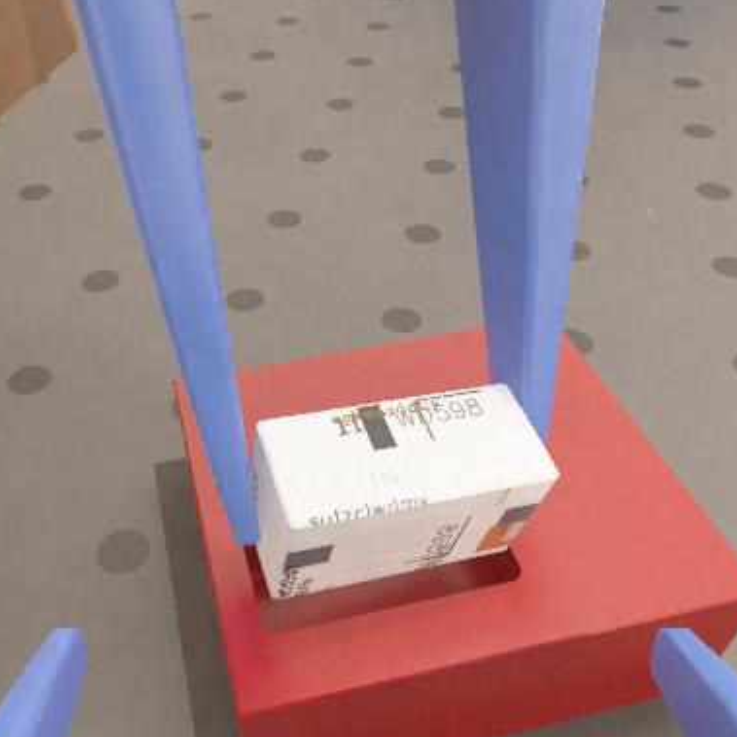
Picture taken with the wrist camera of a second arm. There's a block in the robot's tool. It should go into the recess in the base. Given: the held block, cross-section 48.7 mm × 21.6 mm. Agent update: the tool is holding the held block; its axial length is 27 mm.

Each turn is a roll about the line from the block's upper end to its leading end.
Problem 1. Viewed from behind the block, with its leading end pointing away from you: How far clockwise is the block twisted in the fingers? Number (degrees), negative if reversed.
-1

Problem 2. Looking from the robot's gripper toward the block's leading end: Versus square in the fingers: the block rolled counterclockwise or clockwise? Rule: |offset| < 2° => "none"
none

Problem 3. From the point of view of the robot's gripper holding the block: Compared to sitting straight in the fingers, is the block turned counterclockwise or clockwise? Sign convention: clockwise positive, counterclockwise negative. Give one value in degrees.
-1
